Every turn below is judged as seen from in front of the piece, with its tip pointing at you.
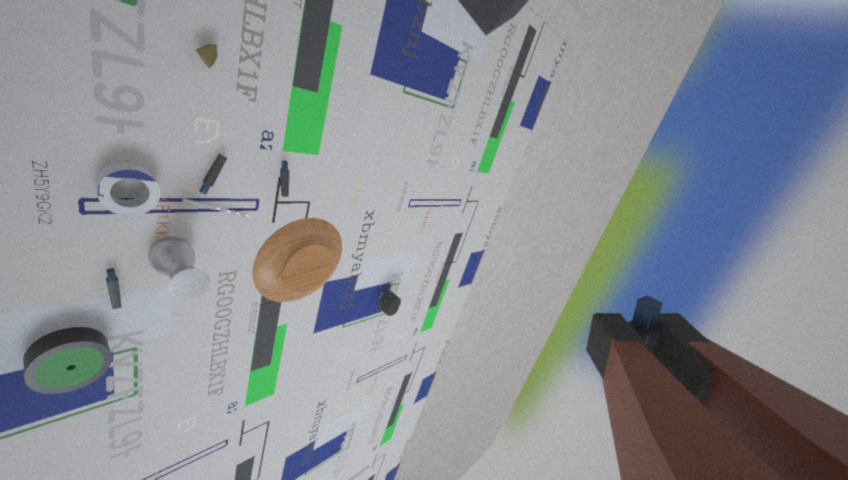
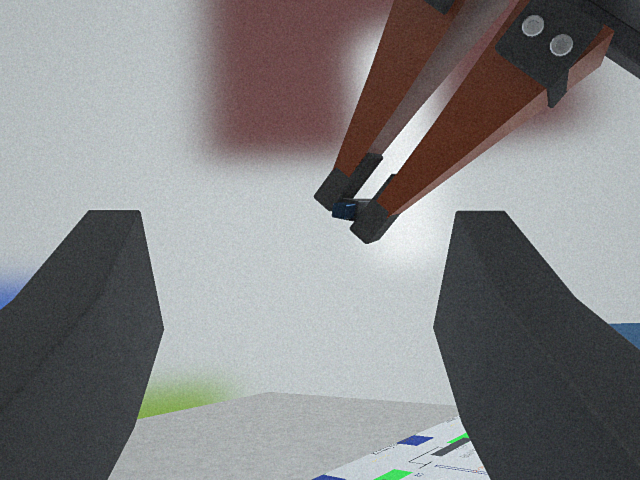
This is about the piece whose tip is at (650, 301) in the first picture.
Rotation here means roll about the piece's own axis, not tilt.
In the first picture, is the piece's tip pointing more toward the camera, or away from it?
Toward
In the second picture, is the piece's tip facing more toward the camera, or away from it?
Toward
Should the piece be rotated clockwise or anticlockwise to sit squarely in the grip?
Clockwise
